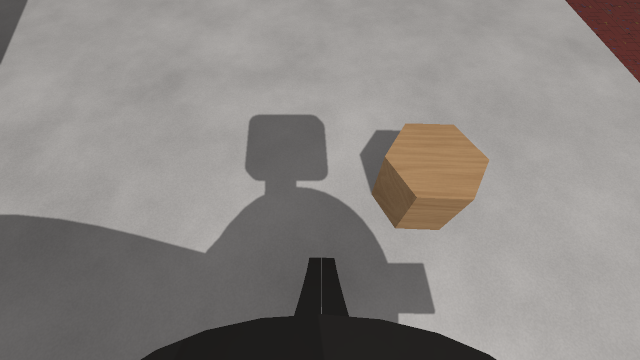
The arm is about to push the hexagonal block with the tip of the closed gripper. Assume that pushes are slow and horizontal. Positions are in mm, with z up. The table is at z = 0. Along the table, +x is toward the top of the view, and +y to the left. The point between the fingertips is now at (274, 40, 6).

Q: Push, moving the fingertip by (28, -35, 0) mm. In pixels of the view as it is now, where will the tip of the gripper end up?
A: (402, 199)

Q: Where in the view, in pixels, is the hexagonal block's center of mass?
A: (422, 179)

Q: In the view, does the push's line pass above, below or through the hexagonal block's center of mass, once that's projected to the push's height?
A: Through it

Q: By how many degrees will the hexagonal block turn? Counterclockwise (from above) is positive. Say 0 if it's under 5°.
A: 0

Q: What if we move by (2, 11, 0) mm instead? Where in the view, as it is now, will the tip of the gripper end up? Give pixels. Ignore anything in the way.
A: (294, 258)

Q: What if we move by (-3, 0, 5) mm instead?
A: (322, 271)
